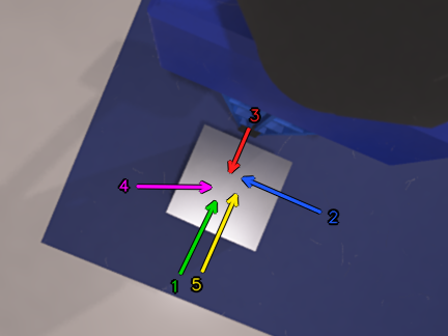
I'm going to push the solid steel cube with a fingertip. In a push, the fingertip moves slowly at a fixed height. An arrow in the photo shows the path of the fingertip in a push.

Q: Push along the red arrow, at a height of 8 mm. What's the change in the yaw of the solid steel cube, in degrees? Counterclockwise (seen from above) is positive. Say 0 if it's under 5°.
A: 0

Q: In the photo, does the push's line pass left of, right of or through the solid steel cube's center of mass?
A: Through it

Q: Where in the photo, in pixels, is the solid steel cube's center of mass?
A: (225, 187)

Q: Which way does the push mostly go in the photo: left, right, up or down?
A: down

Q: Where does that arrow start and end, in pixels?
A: From (248, 129) to (230, 171)
